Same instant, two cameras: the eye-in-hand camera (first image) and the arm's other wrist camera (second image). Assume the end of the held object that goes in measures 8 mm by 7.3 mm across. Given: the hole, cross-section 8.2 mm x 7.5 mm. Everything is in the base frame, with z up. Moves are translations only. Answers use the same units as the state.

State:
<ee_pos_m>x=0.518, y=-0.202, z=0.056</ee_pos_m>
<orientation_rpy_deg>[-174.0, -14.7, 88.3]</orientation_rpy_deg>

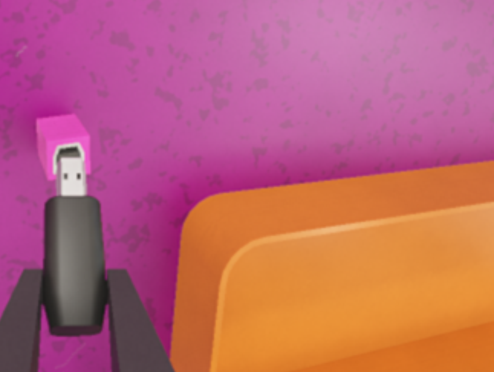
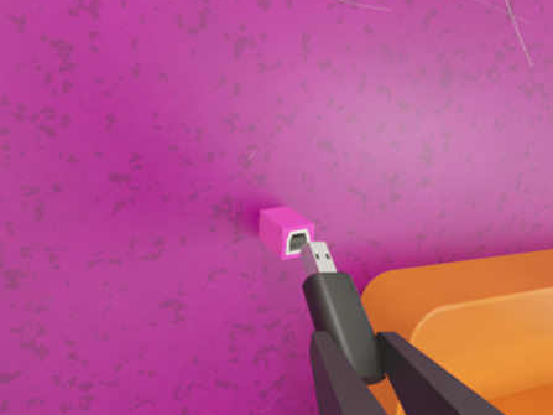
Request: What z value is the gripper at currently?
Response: 0.056 m
